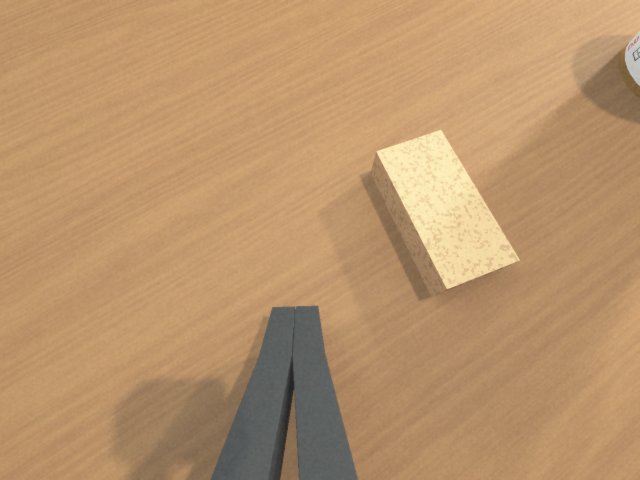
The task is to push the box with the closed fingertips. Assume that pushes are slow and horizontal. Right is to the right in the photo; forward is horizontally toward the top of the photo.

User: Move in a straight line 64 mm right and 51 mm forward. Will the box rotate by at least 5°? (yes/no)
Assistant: no

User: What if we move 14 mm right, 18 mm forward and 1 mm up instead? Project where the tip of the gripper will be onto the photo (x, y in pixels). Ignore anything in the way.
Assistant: (329, 279)
